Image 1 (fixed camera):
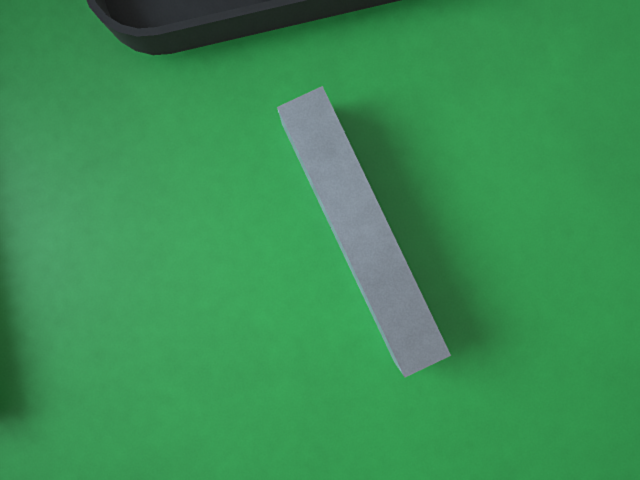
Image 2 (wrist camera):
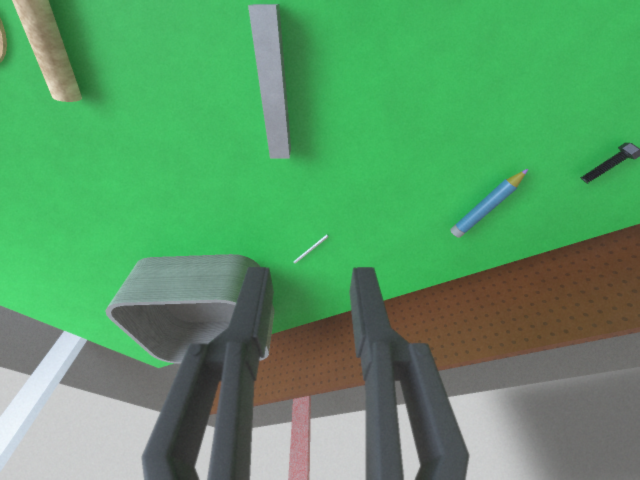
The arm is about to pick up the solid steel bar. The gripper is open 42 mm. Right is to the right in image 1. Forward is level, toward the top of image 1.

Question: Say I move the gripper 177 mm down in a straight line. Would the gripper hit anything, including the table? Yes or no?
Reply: No
